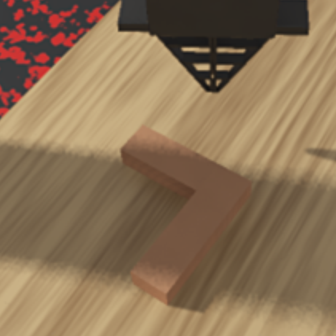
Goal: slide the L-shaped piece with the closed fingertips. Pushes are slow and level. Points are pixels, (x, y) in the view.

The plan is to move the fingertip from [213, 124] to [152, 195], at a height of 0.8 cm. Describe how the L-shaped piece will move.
It slides, and turns counterclockwise by about 30° (seen from above).
